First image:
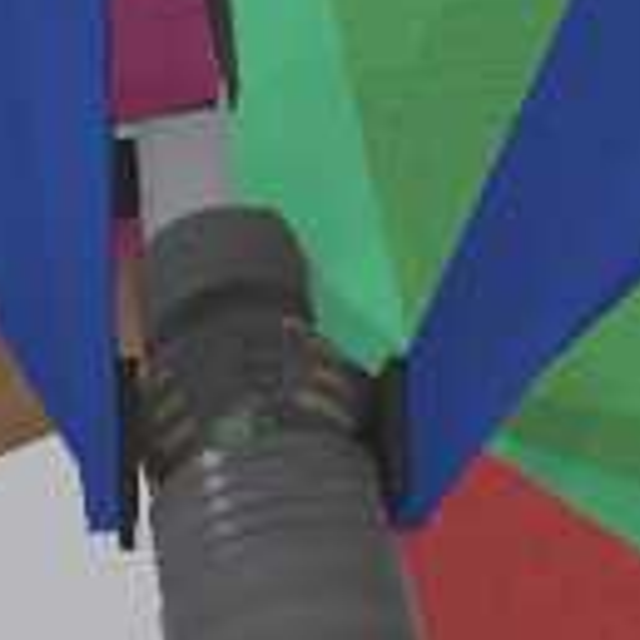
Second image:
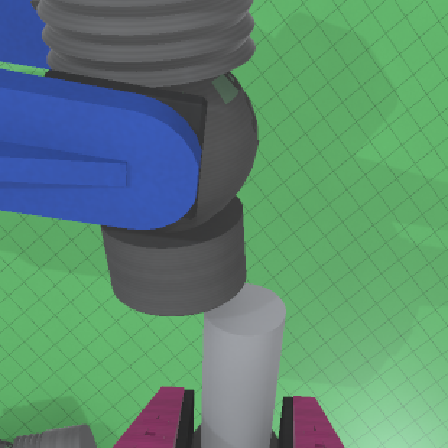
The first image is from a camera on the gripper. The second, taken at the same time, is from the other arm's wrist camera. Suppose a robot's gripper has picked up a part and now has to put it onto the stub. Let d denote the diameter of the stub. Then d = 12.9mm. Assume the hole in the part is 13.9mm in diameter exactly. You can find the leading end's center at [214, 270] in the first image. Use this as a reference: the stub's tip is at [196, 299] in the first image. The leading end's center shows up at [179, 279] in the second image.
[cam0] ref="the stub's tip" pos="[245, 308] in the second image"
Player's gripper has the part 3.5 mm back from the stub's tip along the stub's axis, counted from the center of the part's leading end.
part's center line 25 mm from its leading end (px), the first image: [249, 439]
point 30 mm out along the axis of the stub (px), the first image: [213, 506]
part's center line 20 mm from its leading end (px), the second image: [164, 153]
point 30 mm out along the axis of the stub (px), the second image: [258, 127]
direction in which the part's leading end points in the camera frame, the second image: [0.02, 0.74, 0.67]
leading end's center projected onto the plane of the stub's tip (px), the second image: [179, 296]
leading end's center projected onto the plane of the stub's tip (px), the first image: [212, 245]
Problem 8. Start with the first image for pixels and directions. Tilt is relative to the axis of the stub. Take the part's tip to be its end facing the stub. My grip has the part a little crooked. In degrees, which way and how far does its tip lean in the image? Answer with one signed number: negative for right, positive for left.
5°
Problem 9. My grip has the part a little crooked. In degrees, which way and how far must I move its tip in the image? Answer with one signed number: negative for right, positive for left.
-5°
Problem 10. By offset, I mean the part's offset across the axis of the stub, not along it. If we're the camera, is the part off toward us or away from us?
toward us
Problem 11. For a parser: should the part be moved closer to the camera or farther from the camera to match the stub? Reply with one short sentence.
It should be moved farther from the camera.
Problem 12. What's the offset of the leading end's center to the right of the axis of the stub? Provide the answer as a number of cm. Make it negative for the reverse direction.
0.26
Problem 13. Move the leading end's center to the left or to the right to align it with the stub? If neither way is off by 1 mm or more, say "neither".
left
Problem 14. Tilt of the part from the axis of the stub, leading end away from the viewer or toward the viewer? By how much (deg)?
6° away
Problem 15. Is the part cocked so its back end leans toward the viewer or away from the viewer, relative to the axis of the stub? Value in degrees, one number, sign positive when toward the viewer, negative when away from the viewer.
6
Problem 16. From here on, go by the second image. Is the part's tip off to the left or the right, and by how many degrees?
The right, 6°
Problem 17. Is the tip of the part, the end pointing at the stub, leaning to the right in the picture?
Yes
